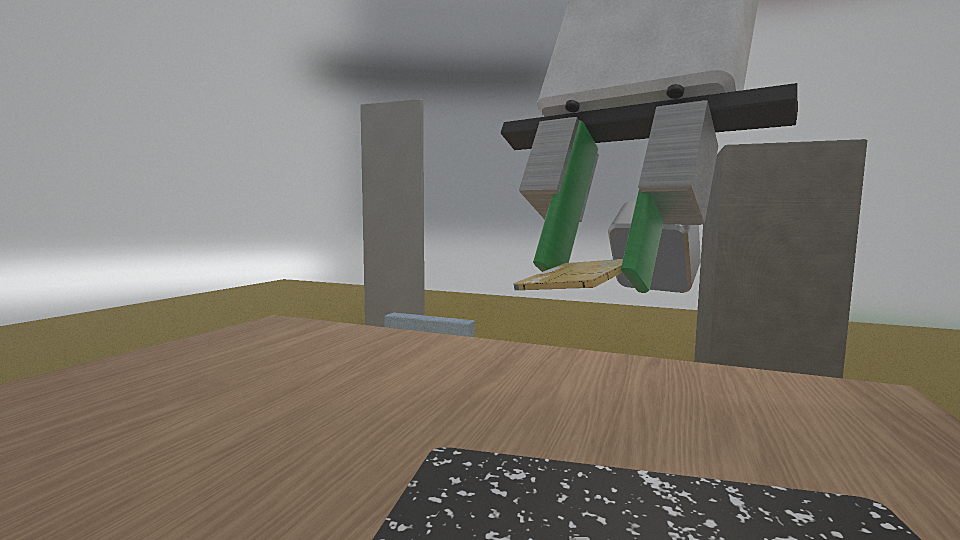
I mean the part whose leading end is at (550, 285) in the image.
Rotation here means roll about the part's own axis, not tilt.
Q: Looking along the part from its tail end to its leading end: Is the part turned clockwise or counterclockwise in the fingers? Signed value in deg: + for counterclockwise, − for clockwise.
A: -8.0
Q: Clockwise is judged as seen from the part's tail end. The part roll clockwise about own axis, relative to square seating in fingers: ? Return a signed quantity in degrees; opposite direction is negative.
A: +8.0
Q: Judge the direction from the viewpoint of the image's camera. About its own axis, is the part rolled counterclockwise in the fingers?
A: Yes
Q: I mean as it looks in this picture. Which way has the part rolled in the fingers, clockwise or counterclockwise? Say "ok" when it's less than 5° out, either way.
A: Counterclockwise
